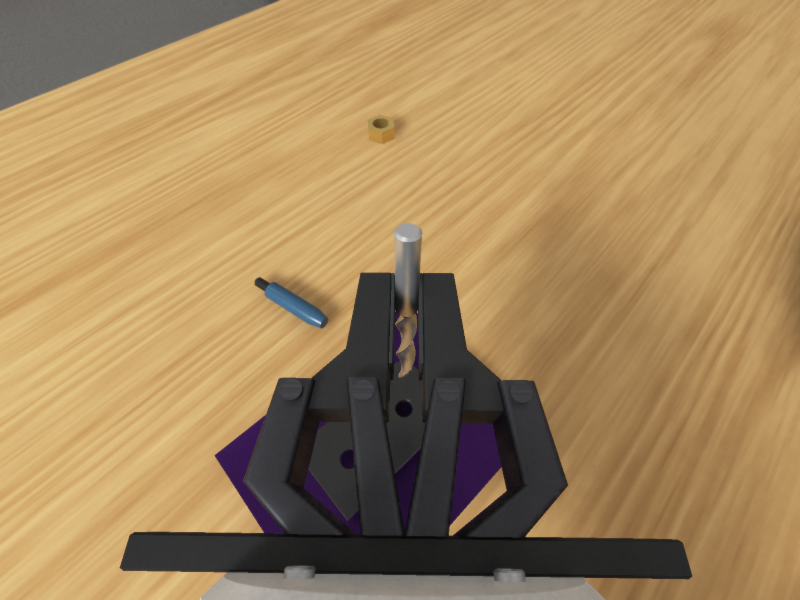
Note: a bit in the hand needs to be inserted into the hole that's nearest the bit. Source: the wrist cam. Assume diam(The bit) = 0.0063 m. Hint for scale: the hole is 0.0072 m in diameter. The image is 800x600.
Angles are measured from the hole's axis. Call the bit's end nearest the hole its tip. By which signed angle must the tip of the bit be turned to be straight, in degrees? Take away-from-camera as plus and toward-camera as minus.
+7°

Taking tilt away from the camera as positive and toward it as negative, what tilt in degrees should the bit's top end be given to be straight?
-7°

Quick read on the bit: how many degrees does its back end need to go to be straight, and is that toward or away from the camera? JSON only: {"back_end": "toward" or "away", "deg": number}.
{"back_end": "toward", "deg": 7}
